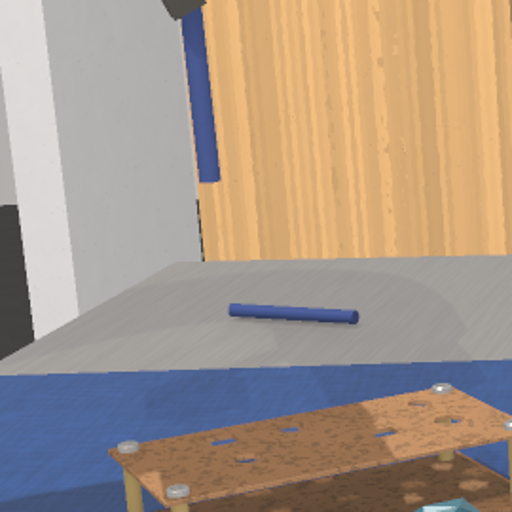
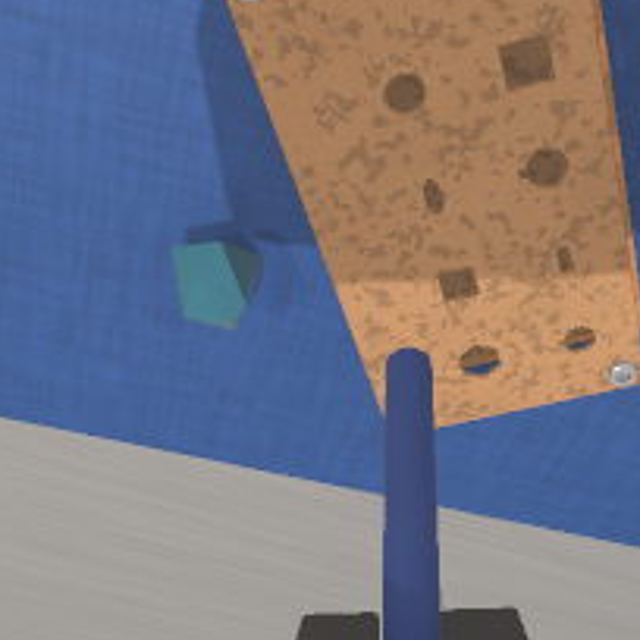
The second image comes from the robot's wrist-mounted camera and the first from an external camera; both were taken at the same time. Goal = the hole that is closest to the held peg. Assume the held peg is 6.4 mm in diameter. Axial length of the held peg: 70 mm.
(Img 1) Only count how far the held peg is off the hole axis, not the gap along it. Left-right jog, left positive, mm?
-3.1 mm
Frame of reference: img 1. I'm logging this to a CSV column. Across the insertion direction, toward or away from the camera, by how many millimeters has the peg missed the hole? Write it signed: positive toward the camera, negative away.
1.9
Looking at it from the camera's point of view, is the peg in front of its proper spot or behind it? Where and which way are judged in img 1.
front
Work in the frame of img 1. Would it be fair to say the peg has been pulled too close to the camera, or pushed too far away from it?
pulled
